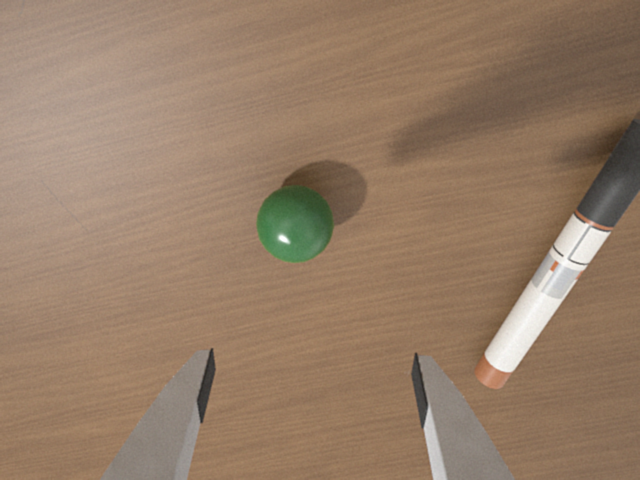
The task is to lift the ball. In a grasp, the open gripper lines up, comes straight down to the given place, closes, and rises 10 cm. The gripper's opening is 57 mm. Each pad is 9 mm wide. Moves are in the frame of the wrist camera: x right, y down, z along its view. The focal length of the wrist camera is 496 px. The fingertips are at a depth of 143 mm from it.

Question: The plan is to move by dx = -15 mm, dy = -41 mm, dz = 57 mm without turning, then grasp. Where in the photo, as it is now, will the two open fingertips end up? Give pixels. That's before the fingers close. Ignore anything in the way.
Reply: [208, 222] and [349, 226]

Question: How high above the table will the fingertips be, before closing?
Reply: 17 mm

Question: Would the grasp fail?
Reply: No.

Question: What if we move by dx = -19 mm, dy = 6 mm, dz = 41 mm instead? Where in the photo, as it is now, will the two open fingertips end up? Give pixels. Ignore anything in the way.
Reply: [187, 349] and [341, 352]

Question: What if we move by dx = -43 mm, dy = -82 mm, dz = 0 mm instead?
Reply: [66, 72] and [264, 77]
